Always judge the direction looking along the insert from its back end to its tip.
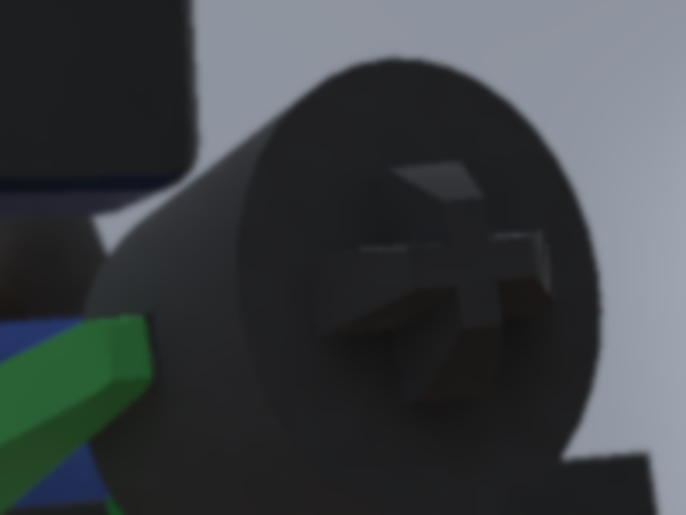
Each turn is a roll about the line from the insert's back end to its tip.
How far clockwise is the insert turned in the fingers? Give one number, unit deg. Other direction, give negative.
1.6
